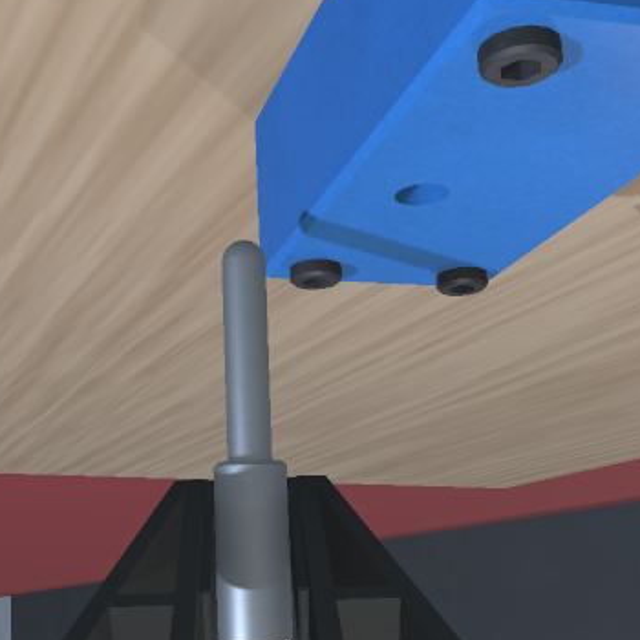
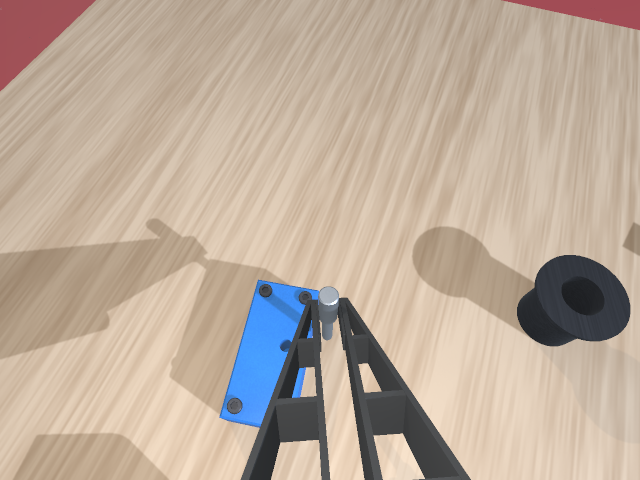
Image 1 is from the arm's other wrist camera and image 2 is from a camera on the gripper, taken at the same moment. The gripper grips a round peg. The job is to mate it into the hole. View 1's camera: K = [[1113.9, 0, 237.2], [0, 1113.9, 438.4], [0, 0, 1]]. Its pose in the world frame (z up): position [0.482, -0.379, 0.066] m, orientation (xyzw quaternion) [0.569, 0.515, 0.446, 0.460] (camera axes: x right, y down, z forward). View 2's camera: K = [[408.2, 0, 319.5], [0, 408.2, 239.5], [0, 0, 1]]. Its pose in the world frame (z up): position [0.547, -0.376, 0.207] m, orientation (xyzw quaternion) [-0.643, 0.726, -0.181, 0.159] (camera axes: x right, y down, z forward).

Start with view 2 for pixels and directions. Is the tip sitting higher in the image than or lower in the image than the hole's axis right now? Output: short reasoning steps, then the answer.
Tip at [327, 336], hole at [285, 345]
Gap along the axis ≈ 3.6 mm
Pushed straight in, it lands at [326, 338]
Its miss has a component of 6.7 px toward the top of the picture
Scale that way ≈ 2.21 px/mm
Offset = 6.7 / 2.21 = 3.0 mm
Final answer: higher
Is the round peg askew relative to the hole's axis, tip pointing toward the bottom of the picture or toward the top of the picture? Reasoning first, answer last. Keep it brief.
Tip at [327, 336]
30 mm back along its center line: [328, 308]
If it were straight, that would be at [328, 316]
The difference has a component of 7.9 px toward the top of the picture
At about 2.51 px/mm, that's 7.9 / 2.51 = 3.1 mm
Its tail end leans asin(3.1 / 30) = 6° that way, so its tip points toward the bottom of the picture
Final answer: down
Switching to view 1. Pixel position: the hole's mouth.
[421, 194]
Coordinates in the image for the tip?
[242, 241]
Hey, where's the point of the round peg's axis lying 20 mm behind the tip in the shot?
[248, 431]
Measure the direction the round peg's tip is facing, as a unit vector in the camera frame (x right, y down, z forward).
[-0.03, -1.00, 0.07]
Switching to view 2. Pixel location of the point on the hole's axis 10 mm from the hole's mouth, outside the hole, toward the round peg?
[284, 340]
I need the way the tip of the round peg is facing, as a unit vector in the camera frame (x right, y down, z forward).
[0.00, 0.56, 0.83]
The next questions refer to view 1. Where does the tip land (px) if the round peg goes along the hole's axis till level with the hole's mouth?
[241, 208]
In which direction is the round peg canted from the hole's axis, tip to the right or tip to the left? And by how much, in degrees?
right, 1°
